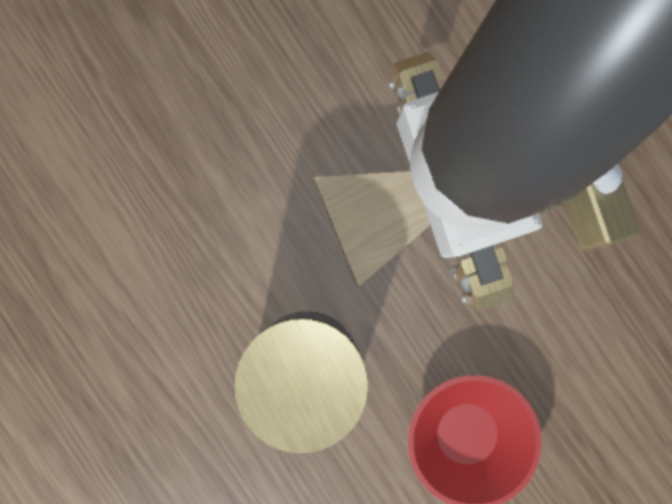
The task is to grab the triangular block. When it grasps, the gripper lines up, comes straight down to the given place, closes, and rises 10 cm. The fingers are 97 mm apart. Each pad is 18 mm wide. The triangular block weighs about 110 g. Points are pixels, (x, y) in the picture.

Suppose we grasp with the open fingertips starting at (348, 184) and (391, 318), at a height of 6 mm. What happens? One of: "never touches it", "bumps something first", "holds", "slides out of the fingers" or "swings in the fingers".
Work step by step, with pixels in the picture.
Way in: a finger hits the triangular block at (334, 176).
Answer: bumps something first
